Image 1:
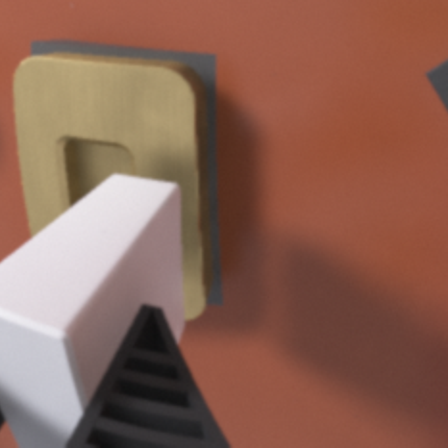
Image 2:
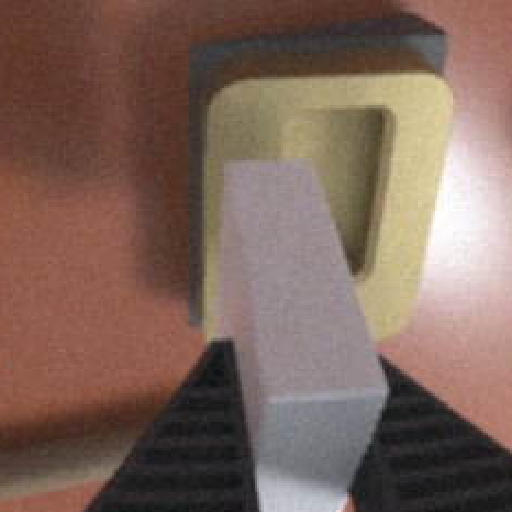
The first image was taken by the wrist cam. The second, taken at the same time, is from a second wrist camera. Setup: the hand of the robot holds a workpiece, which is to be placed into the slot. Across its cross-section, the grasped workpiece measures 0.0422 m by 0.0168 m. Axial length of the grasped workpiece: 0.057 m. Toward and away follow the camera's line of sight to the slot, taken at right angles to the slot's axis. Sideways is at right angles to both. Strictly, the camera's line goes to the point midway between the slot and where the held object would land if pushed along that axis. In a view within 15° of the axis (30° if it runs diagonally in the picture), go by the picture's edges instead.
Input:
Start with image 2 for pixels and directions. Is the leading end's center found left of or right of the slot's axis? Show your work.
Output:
Leading end at (259, 243), slot at (333, 206)
Gap along the axis ≈ 11.8 mm
Pushed straight in, it lands at (251, 210)
Its miss has a component of 78.9 px left
Scale that way ≈ 4.56 px/mm
Offset = 78.9 / 4.56 = 17.3 mm
Answer: left
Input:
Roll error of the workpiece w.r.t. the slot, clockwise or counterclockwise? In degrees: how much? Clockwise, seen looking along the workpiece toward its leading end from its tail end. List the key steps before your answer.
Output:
Across its leading end, its midline runs from (222, 244) to (295, 242)
Matched to the slot, that would run from (222, 245) to (295, 241)
So it's rolled about 2° clockwise
Answer: 2° clockwise
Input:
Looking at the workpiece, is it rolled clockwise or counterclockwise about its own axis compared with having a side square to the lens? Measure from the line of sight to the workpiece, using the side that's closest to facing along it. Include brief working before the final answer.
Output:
Across its leading end, its midline runs from (222, 244) to (295, 242)
Square to the camera, that would run from (222, 251) to (295, 235)
So it's rolled about 14° clockwise
Answer: clockwise
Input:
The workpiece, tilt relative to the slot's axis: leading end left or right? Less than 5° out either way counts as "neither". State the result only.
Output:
neither
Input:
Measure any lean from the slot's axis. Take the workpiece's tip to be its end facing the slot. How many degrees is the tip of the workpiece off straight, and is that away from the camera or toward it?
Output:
2°, toward the camera
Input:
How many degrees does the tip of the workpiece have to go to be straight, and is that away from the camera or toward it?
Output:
2°, away from the camera
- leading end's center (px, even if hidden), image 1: (149, 255)
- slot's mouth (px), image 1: (100, 222)
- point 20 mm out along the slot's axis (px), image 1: (67, 257)
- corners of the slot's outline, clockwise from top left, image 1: (59, 140), (127, 150), (142, 294), (79, 280)
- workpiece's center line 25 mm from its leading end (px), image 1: (112, 312)
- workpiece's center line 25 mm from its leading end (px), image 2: (276, 332)
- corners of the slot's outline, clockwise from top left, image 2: (294, 117), (389, 112), (363, 280), (280, 288)
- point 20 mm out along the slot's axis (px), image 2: (355, 262)
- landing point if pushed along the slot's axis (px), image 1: (162, 233)
